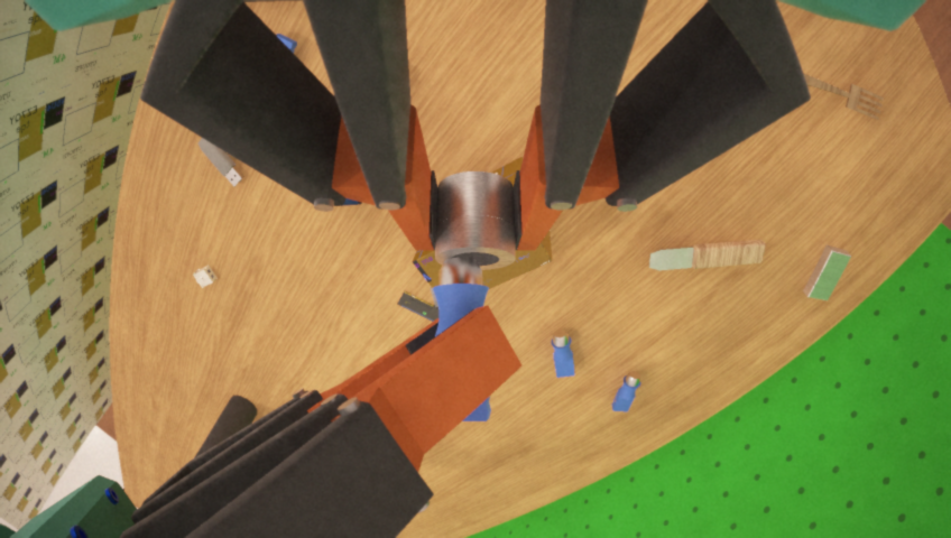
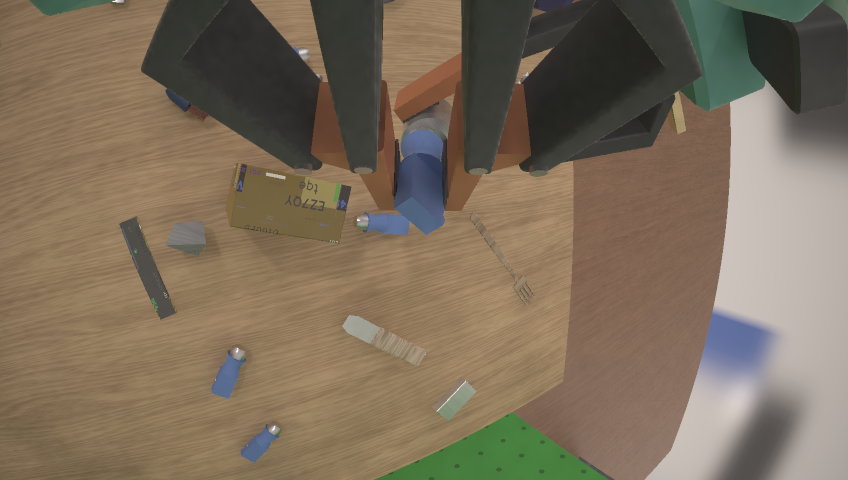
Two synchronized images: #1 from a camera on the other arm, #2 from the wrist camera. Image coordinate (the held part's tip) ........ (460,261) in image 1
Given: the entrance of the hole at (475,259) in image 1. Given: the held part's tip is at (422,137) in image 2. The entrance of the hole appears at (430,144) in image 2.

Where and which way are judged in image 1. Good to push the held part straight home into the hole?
No. Swing the held part's tail end 2.3° towards the camera, pivoting on its tip. Move the held part 4.5 mm right and 0.8 mm towards the camera. Then slide it straight in.
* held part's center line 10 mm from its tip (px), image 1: (460,293)
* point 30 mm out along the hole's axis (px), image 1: (474,358)
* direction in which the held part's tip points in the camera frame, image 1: [-0.02, -0.97, 0.22]
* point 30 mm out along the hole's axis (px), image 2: (431,186)
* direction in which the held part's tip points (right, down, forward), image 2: [0.02, -0.72, 0.70]
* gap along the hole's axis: 0.4 mm
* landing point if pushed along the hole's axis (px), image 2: (422,137)
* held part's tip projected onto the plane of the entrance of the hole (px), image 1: (460,260)
